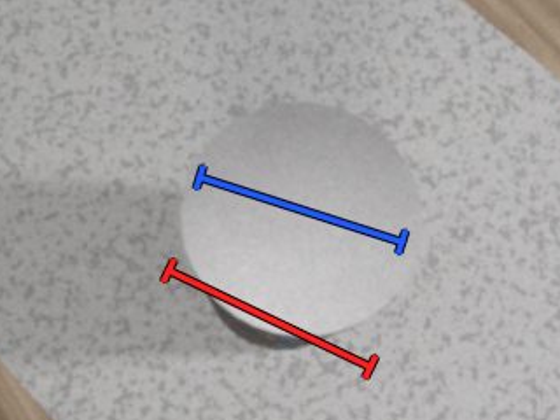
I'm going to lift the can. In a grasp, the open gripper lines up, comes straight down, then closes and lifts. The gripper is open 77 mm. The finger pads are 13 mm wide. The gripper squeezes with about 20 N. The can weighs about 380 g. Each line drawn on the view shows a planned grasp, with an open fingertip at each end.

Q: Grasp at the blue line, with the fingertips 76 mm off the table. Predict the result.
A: It's held firmly, and lifts cleanly.
